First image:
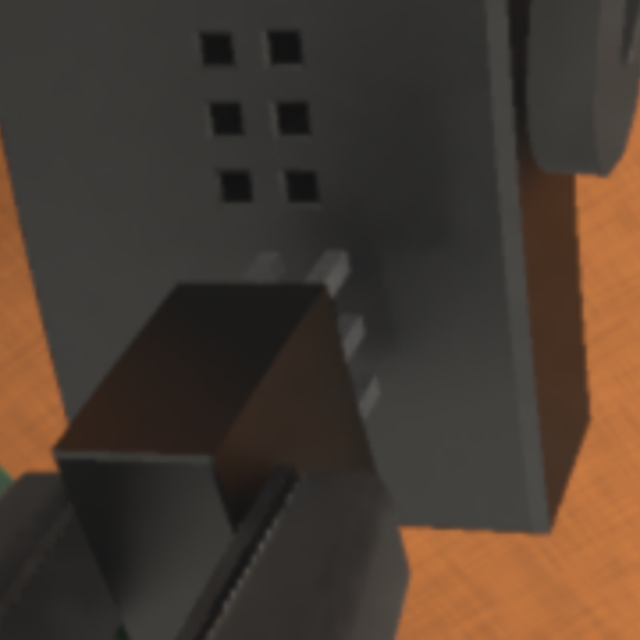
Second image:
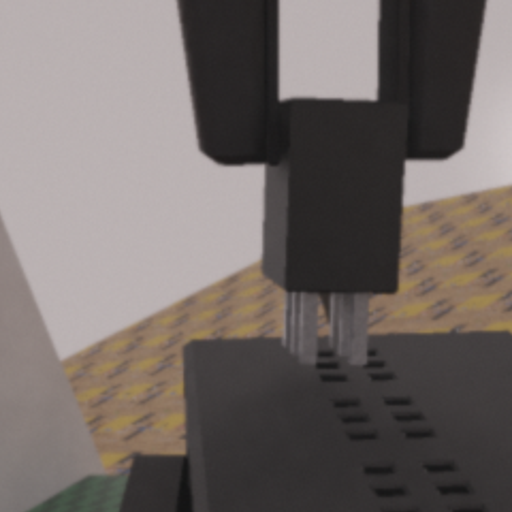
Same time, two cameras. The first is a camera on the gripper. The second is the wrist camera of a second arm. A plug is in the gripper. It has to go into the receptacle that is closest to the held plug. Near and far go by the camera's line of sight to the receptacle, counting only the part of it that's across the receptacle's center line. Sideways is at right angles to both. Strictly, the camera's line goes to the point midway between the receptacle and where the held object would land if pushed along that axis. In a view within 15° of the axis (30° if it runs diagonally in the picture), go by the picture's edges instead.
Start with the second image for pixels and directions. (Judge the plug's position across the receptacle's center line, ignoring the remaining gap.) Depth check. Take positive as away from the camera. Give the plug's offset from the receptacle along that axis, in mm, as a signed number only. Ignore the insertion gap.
-5.4
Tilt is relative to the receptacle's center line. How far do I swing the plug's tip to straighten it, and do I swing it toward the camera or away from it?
5°, away from the camera
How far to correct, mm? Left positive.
-3.0 mm
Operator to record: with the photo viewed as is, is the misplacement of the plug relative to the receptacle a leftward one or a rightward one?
Leftward
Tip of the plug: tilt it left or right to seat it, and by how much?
Right by 2°
